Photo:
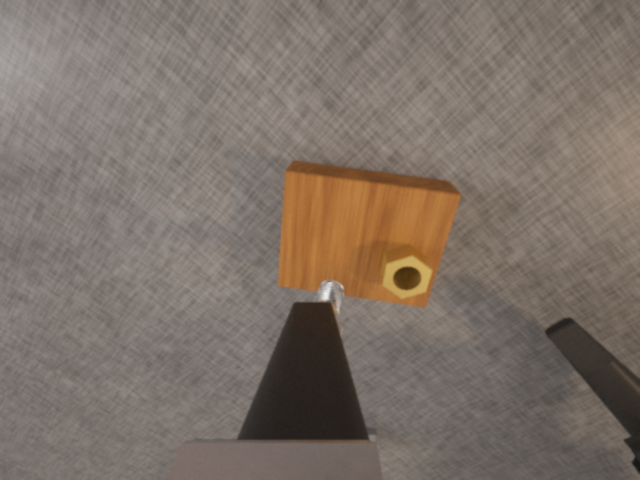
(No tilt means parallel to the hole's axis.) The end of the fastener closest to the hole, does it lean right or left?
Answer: It leans right.
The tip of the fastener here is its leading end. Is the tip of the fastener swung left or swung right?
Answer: It's swung right.
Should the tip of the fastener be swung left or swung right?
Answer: It should be swung left.
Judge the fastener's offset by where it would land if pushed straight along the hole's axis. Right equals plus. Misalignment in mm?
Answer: -30.0 mm
